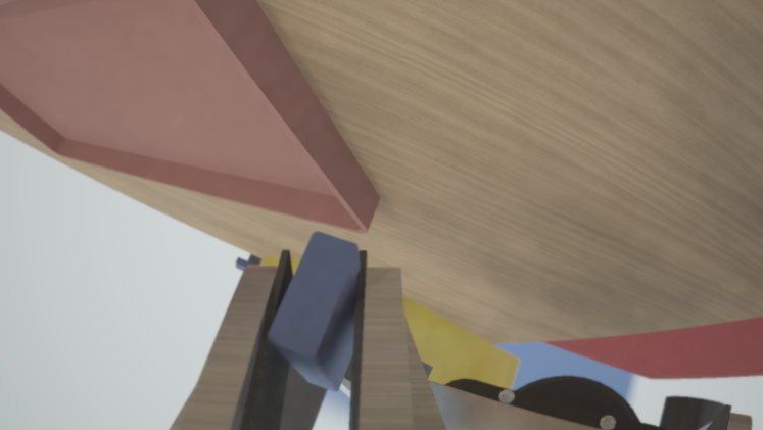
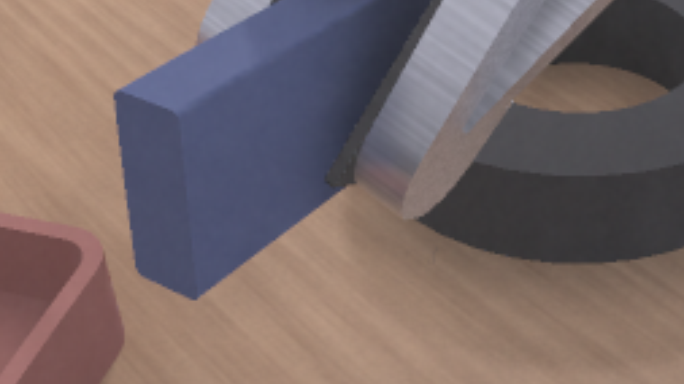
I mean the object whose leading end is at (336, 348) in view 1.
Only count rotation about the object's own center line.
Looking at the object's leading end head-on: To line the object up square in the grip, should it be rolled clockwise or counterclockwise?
Clockwise

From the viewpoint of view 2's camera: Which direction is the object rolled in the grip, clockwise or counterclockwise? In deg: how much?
Counterclockwise, 19°
